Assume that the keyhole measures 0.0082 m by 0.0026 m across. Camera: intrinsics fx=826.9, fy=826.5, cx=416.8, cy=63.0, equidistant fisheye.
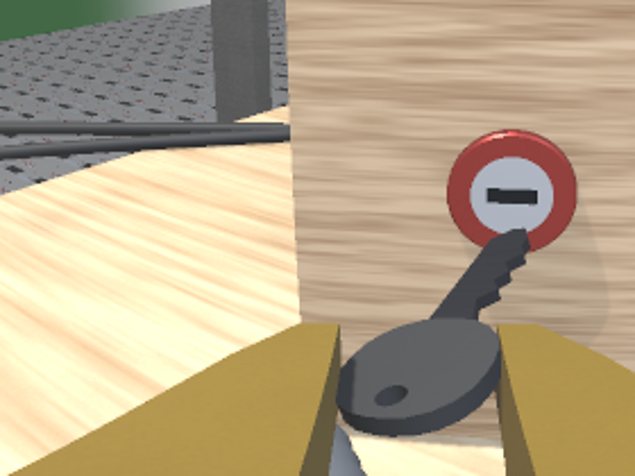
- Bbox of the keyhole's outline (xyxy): [486, 188, 537, 204]
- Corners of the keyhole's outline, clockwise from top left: [486, 188], [537, 189], [536, 204], [486, 202]
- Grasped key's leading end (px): [520, 233]
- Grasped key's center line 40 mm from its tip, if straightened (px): [512, 380]
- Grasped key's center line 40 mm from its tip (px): [398, 399]
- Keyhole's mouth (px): [511, 196]
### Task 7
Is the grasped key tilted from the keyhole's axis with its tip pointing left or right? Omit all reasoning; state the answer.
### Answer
Right
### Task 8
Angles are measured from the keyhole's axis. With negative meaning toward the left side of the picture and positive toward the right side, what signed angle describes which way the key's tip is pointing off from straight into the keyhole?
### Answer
+19°
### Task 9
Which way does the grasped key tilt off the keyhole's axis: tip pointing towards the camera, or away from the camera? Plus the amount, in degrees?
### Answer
Towards, 9°
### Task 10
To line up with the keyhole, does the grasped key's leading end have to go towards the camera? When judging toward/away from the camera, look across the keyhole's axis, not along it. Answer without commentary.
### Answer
Yes
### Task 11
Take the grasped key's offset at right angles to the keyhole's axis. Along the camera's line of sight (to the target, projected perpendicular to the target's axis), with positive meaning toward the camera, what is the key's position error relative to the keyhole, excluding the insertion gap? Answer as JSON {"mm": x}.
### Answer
{"mm": -3}
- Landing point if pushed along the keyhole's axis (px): [521, 213]
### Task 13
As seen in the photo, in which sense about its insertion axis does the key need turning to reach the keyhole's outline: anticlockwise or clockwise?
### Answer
clockwise
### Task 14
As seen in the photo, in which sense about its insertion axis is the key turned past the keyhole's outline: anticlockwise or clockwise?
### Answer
anticlockwise
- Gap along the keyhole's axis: 8 mm
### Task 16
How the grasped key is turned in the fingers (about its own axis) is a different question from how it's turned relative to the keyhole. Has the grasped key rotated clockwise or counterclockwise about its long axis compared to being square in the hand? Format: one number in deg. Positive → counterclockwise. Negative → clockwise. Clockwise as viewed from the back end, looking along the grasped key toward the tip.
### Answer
20
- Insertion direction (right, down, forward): [0.13, -0.21, 0.97]
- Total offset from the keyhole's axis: 3 mm
